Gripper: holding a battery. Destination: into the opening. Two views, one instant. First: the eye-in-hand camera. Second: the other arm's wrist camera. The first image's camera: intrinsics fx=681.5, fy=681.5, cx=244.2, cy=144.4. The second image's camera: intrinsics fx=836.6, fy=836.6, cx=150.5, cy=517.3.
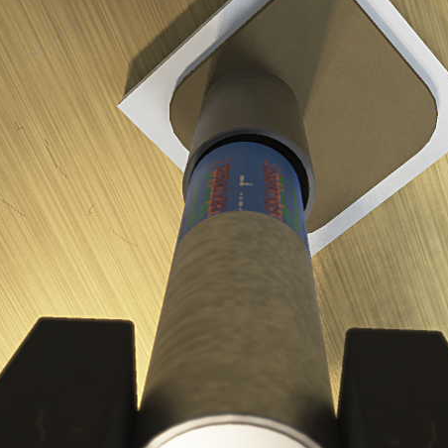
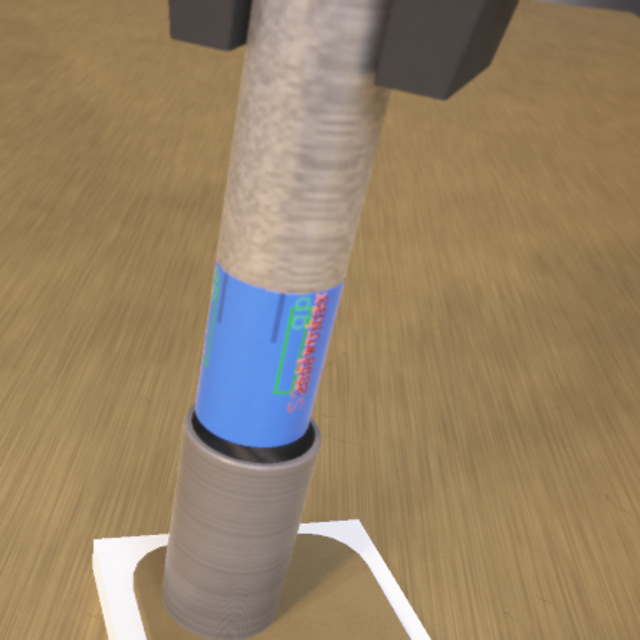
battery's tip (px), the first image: [244, 193]
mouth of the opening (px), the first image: [249, 190]
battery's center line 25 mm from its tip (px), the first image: [242, 260]
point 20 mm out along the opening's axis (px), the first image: [248, 240]
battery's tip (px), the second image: [251, 415]
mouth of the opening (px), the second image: [253, 426]
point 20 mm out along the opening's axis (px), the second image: [272, 328]
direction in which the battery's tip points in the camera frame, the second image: [-0.09, 0.76, 0.65]
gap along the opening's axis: 1.9 mm
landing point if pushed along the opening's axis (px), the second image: [249, 423]
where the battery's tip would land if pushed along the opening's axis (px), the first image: [244, 189]
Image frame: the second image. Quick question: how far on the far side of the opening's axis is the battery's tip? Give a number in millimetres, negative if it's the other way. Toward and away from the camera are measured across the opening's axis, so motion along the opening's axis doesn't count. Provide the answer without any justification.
0.5
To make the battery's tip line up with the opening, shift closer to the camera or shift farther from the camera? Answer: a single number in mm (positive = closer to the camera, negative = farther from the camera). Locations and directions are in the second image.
0.5
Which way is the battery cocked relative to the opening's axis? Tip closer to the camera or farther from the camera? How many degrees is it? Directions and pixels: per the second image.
0°
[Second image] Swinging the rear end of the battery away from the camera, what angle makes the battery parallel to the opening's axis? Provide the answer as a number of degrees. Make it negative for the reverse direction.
0
